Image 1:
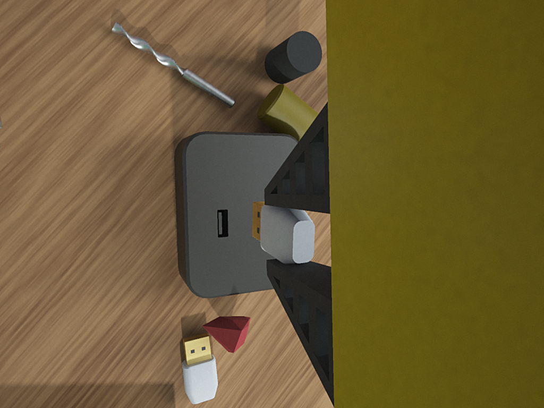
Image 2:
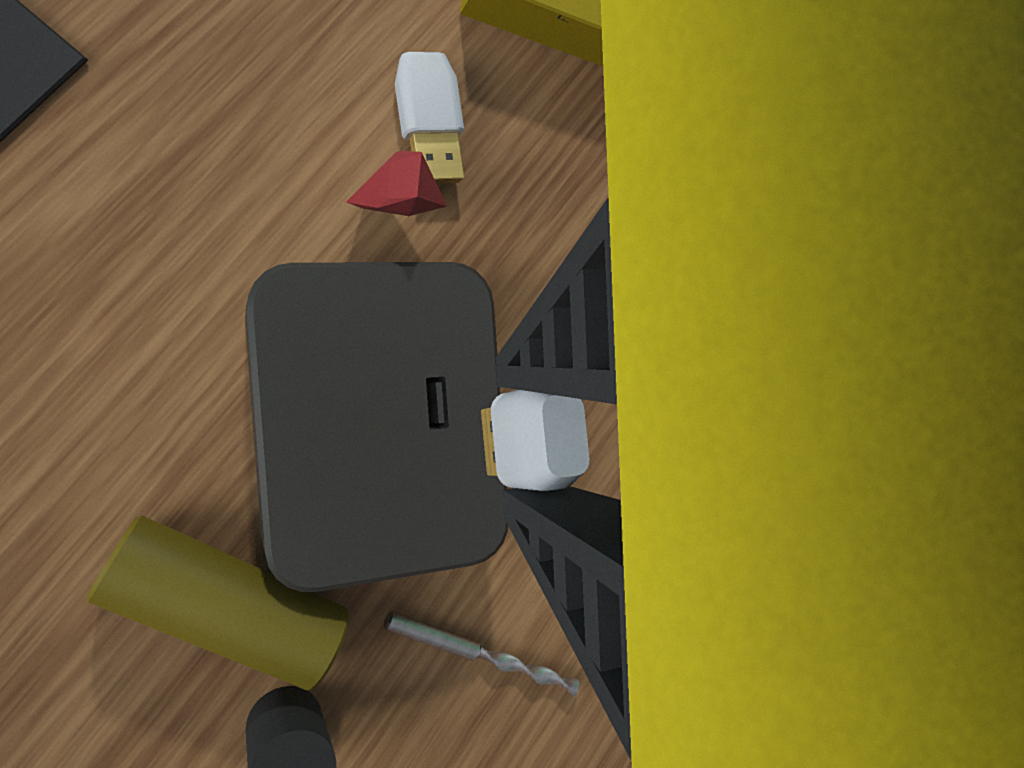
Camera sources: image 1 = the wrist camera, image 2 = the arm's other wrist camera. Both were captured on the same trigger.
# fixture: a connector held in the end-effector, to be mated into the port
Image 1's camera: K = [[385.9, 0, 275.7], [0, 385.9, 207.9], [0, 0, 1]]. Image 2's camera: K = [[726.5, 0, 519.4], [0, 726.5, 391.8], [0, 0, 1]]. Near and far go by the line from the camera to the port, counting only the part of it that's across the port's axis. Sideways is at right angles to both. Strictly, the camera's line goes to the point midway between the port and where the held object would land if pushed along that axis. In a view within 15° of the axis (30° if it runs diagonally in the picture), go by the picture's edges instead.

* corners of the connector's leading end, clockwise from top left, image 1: x=252, y=201, x=264, y=201, x=263, y=235, x=251, y=236
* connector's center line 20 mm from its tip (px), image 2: x=535, y=437
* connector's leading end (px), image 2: x=495, y=441
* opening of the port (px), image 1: x=222, y=223
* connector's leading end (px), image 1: x=258, y=218
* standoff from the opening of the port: 40.8 mm
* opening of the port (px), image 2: x=437, y=402
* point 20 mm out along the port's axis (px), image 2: x=462, y=403
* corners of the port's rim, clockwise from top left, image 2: x=425, y=377, x=445, y=376, x=449, y=428, x=429, y=429
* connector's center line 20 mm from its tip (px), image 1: x=284, y=231
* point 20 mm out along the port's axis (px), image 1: x=237, y=230
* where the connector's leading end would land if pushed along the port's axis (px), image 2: x=435, y=432
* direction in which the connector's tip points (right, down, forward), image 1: [-0.42, -0.17, 0.89]

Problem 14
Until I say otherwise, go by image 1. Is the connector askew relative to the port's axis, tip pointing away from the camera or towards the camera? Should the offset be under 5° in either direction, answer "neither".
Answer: neither

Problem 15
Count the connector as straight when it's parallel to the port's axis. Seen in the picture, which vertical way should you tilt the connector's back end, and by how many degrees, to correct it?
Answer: Up, 4°

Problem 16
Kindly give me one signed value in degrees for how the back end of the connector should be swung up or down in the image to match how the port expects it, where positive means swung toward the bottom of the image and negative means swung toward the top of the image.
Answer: -4°
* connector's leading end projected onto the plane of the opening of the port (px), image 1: x=224, y=207

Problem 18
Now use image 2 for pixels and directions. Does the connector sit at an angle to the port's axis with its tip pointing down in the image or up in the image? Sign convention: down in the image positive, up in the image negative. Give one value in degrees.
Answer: 4

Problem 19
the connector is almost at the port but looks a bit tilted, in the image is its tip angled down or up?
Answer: its tip is angled down.
